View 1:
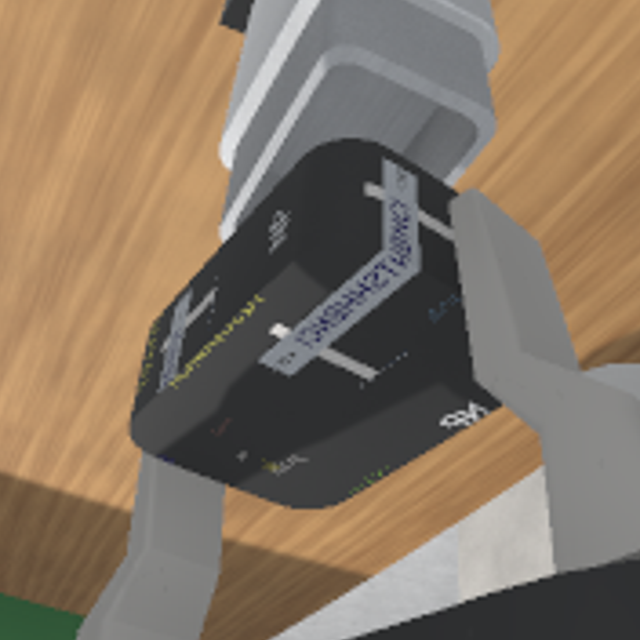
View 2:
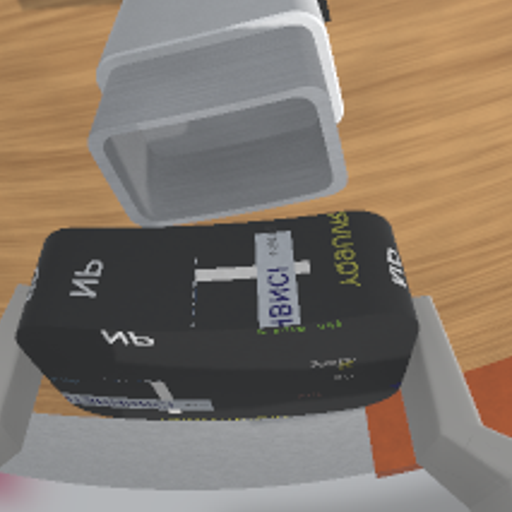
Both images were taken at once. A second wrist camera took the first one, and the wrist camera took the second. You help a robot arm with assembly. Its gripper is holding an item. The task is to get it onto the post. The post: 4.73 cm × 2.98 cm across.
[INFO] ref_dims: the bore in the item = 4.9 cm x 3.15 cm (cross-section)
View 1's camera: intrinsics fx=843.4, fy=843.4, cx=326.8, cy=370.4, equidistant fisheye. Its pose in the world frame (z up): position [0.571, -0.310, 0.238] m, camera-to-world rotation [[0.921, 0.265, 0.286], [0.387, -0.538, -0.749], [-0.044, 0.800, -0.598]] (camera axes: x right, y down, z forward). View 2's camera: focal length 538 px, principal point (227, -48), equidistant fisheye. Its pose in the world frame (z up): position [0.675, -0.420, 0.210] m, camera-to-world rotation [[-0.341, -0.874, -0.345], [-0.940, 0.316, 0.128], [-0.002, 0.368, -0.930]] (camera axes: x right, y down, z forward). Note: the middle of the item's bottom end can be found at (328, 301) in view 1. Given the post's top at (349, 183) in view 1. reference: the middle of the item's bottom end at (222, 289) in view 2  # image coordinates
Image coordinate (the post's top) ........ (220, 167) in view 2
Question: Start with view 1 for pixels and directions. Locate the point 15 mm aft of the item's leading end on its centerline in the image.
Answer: (323, 389)

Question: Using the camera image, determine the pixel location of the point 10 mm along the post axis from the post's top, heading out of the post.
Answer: (347, 225)

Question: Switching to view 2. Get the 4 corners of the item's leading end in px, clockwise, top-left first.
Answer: (30, 224), (395, 201), (378, 320), (96, 336)

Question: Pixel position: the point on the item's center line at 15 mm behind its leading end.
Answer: (221, 369)

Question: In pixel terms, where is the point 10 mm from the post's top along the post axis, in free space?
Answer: (219, 205)

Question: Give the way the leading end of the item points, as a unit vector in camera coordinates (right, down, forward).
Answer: [0.00, -0.37, 0.93]

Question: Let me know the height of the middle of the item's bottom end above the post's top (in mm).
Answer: 27.0 mm

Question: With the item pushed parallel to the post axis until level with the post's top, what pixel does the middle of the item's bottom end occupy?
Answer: (223, 176)

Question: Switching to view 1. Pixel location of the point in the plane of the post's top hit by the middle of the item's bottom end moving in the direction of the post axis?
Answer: (335, 177)

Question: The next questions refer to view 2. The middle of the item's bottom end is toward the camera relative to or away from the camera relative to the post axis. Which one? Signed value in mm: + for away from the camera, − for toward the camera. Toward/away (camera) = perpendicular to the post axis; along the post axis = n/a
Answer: 2.4

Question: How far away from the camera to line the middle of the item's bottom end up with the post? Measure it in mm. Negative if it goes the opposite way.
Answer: -2.4

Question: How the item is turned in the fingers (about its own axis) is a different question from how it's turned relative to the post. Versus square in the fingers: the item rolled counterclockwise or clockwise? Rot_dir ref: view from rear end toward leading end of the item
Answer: Counterclockwise

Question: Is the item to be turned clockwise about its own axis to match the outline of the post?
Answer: No

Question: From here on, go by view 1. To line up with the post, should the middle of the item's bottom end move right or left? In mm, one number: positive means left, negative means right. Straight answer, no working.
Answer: -2.2

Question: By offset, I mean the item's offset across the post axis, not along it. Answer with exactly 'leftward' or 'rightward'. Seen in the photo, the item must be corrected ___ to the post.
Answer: rightward
